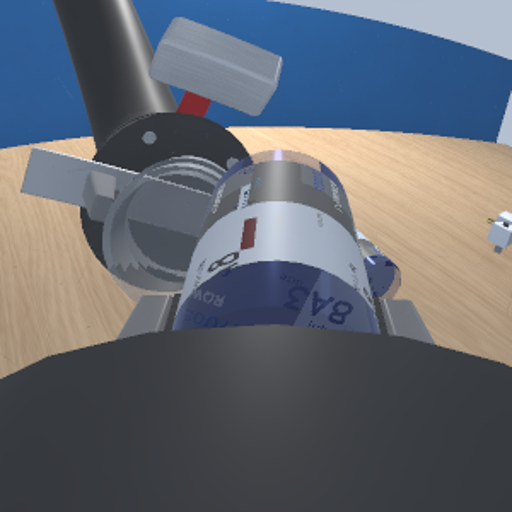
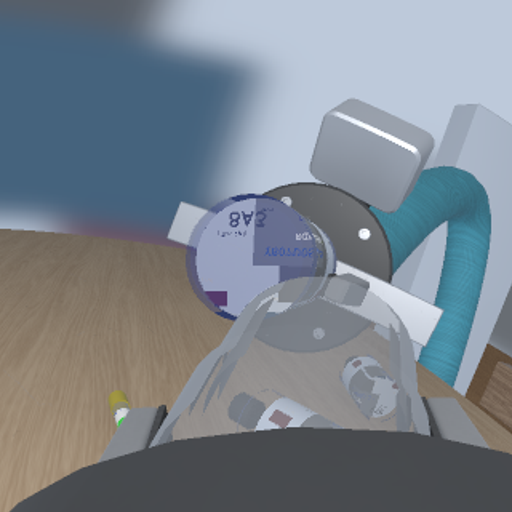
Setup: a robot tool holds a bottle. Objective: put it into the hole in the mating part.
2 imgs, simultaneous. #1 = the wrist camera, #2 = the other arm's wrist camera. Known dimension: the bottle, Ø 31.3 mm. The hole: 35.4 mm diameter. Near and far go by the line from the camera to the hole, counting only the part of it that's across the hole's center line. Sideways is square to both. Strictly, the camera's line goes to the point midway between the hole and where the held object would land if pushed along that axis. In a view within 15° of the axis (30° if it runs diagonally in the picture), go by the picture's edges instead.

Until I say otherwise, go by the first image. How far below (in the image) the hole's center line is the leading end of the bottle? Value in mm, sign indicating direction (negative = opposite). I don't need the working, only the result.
-8
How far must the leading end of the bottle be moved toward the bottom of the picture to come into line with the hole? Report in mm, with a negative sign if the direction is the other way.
8
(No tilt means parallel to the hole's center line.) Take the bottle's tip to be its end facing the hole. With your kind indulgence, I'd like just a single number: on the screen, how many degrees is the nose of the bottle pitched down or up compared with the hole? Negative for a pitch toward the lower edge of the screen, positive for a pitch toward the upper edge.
+17°
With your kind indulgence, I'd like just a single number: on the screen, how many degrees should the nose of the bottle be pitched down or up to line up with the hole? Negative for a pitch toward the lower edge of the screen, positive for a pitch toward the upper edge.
-17°
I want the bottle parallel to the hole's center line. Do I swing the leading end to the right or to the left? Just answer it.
left
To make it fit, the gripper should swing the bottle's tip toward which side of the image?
Left
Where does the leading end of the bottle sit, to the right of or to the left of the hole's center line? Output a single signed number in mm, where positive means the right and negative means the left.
25
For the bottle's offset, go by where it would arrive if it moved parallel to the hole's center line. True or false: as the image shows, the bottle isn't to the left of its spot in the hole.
True
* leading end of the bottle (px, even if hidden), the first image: [279, 212]
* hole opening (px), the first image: [176, 241]
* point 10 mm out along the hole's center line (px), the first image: [173, 248]
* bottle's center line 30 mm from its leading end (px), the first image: [277, 283]
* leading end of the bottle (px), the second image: [244, 257]
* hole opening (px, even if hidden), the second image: [319, 365]
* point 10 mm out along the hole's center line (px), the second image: [325, 343]
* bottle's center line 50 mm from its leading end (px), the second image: [286, 262]
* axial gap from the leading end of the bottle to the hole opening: 19 mm
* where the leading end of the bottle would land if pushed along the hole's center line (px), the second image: [220, 285]
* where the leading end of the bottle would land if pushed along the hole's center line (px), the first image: [270, 203]
